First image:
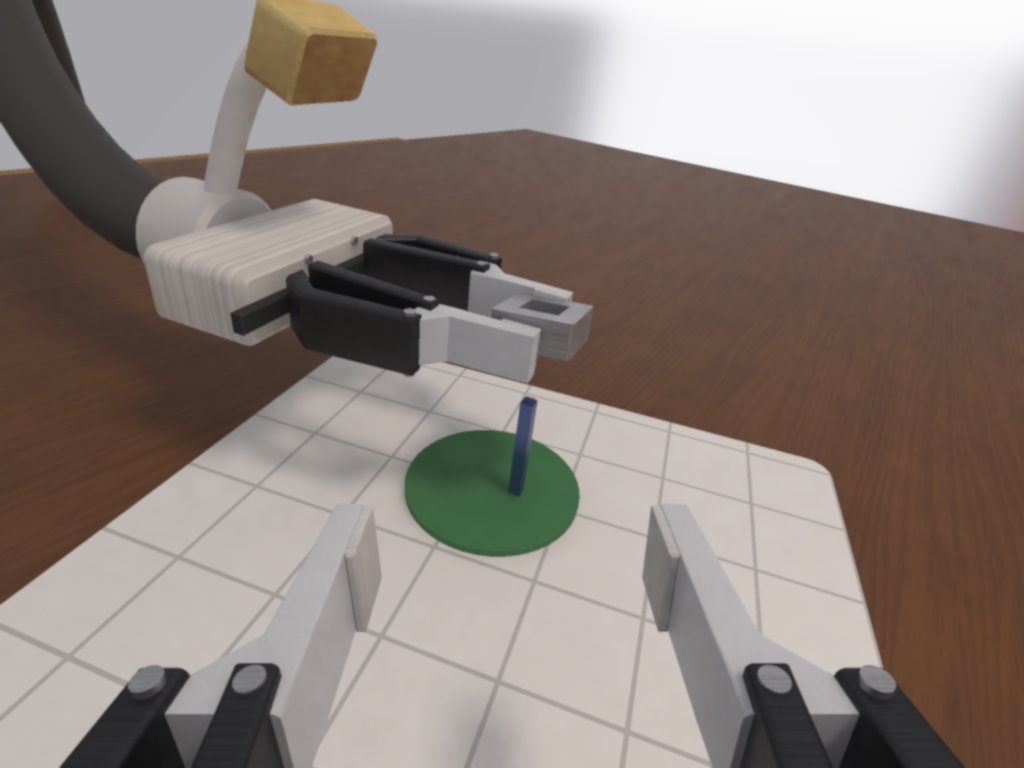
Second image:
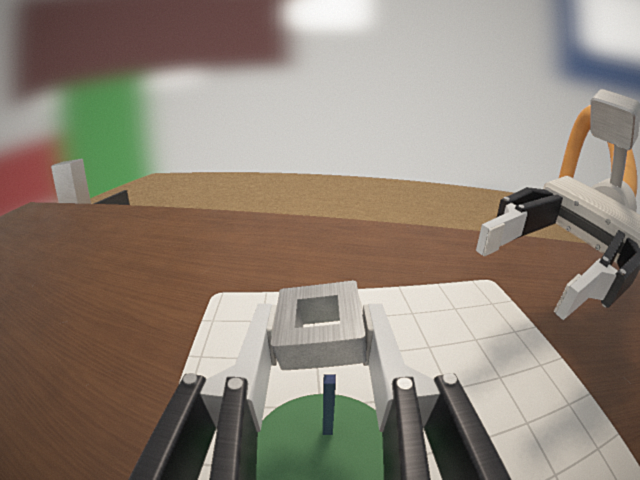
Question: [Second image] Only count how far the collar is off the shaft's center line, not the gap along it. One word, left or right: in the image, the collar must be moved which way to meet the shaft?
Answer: right

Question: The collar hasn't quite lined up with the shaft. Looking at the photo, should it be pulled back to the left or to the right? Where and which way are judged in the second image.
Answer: It should be pulled back to the right.

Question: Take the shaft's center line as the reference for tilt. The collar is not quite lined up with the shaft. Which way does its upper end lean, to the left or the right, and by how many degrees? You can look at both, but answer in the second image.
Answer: To the left, 8°

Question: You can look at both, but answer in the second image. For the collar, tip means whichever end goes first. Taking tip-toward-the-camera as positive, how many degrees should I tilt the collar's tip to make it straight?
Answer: 4 degrees

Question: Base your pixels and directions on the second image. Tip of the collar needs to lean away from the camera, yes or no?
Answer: No

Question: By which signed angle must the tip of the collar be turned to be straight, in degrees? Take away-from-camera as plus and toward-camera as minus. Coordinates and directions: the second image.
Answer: -4°
